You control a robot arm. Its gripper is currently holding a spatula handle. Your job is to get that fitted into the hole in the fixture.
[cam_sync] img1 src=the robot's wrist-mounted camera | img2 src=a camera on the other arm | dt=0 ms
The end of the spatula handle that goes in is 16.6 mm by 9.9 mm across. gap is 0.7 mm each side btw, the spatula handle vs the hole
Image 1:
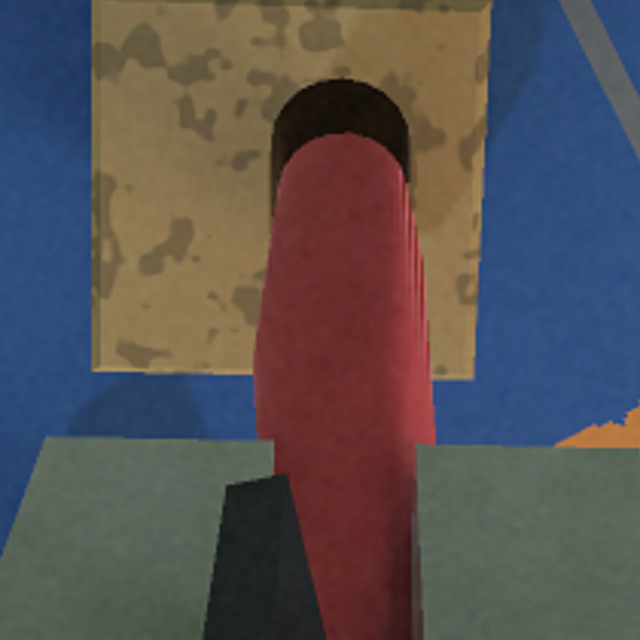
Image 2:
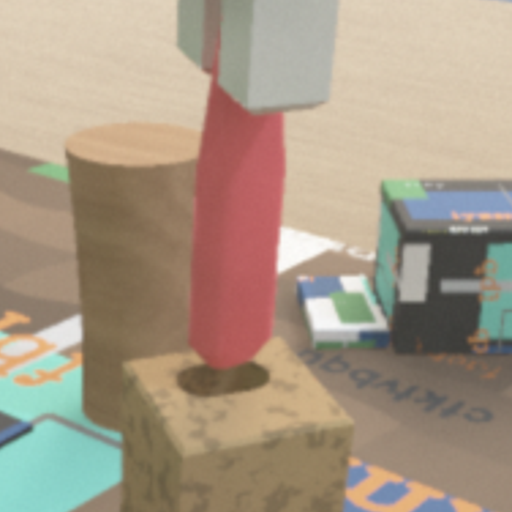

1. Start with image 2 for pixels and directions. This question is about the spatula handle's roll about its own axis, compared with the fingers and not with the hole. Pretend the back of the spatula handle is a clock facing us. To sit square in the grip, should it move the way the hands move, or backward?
It should move the way the hands move, 14°.

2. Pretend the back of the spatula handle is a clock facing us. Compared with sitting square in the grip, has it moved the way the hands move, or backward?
It has moved backward, 14°.

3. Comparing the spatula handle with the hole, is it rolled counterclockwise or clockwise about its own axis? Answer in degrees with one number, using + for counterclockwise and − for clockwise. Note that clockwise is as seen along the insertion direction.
+14

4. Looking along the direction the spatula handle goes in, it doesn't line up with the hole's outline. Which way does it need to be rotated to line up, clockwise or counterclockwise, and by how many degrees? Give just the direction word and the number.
clockwise 14

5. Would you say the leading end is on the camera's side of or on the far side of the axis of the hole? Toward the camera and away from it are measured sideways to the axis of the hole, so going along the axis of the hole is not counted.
far side

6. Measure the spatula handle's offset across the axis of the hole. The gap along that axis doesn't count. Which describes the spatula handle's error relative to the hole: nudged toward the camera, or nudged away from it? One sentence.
It's nudged away from the camera.

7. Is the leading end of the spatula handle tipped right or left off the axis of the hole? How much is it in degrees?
0 degrees

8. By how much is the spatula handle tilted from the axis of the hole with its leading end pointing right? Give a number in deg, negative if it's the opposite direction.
0

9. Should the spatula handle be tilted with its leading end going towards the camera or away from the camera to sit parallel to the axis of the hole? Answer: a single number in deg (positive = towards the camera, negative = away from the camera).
0
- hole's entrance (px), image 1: [339, 185]
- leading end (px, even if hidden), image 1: [352, 217]
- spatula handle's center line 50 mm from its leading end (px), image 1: [342, 528]
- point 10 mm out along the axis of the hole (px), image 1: [337, 227]
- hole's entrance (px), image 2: [223, 377]
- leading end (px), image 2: [229, 357]
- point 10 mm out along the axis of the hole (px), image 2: [226, 330]
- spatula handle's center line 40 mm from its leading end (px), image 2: [242, 149]
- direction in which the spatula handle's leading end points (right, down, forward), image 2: [-0.05, 0.84, 0.54]
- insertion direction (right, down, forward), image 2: [-0.05, 0.84, 0.54]
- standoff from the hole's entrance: 3.5 mm
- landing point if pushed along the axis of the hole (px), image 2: [228, 373]
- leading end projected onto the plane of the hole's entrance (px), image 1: [352, 203]

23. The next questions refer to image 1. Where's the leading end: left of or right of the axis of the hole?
right

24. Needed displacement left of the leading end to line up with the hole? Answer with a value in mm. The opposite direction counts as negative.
+1.1
